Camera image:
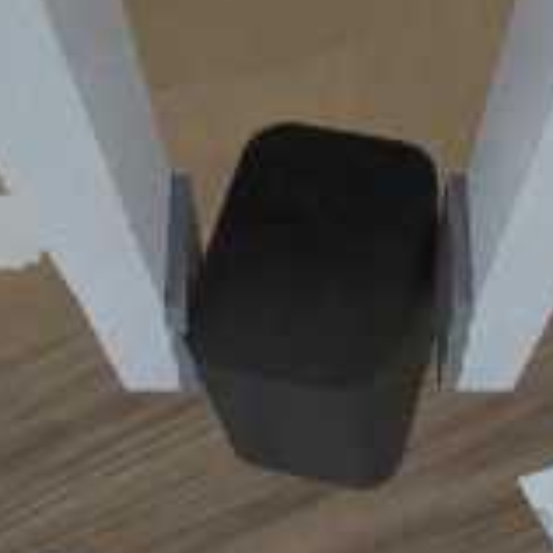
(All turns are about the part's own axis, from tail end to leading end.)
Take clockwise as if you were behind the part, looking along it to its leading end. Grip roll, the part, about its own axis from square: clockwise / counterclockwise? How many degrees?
clockwise, 16 degrees
